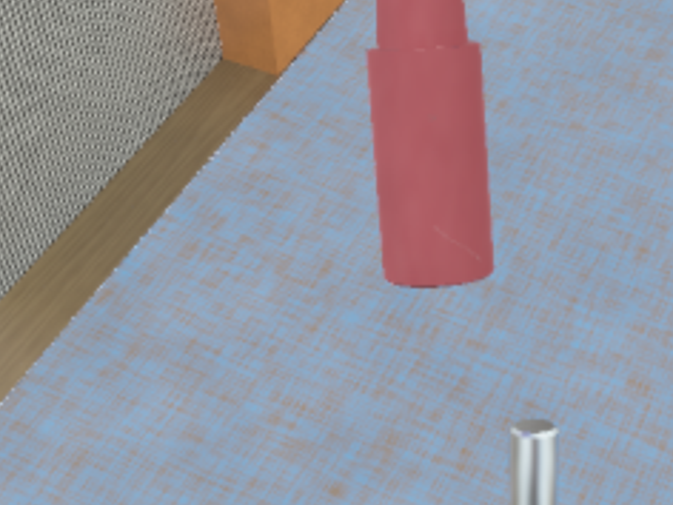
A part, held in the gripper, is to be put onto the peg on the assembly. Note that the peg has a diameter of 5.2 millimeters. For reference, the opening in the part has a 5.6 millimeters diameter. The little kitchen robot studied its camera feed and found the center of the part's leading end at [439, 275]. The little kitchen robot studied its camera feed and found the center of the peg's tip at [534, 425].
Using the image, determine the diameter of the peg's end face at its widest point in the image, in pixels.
41 px
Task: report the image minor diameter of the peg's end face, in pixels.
14 px
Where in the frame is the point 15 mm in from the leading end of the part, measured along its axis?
[428, 130]
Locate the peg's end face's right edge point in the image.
[554, 425]
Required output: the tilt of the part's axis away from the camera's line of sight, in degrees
77°
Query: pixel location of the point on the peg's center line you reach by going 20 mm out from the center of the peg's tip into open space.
[536, 241]
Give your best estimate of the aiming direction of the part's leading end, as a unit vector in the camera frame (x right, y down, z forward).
[0.06, 0.98, 0.20]
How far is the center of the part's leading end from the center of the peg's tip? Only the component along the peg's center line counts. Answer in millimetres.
16 mm
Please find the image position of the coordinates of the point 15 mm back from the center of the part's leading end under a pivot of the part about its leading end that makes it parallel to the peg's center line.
[438, 131]
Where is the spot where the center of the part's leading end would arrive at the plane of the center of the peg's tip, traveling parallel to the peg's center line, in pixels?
[439, 423]
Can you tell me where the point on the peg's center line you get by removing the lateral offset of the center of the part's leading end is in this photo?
[536, 276]
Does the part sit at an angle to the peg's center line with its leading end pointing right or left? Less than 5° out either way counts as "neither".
neither
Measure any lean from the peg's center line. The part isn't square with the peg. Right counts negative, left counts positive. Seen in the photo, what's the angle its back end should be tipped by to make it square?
-4°
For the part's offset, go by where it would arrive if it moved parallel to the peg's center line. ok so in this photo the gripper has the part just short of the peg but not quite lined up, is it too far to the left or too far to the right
too far to the left
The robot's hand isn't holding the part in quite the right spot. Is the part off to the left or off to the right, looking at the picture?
It's off to the left.
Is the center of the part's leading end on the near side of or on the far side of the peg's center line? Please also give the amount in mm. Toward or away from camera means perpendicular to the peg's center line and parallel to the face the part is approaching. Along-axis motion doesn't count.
0 mm
